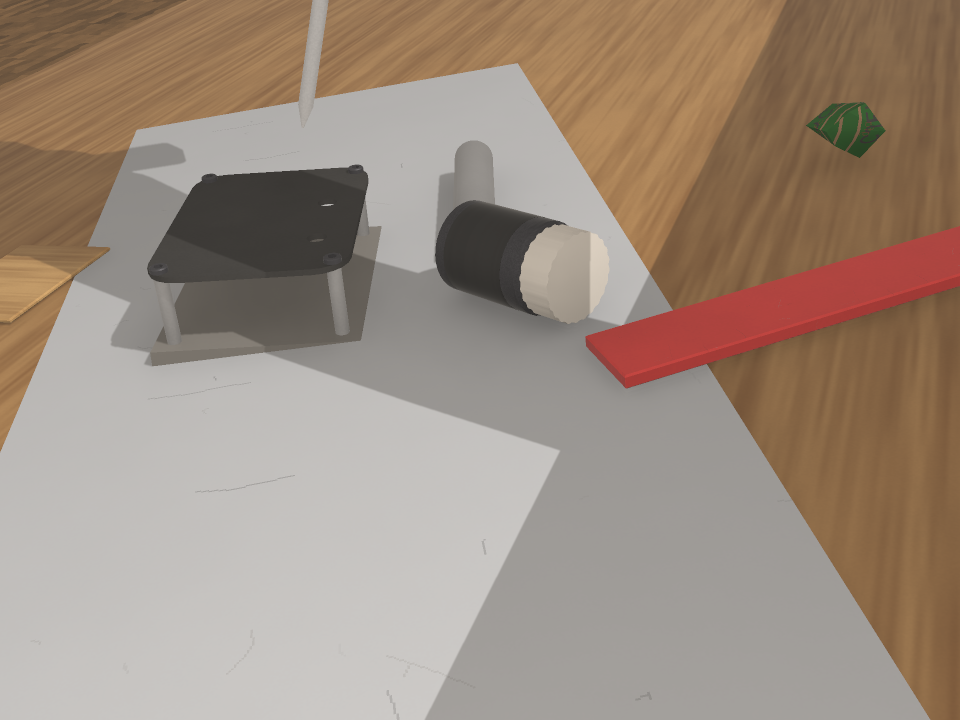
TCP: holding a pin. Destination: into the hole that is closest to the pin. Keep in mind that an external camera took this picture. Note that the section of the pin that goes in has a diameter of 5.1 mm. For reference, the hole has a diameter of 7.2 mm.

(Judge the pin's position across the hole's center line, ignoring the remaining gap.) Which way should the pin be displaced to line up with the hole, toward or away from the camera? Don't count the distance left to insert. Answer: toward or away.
toward
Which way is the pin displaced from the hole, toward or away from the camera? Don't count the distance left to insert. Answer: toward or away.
away
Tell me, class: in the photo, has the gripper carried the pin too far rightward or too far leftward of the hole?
It has carried it too far rightward.
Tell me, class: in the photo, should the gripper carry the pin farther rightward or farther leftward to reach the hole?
It should carry it farther leftward.
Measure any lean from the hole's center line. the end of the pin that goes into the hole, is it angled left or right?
left
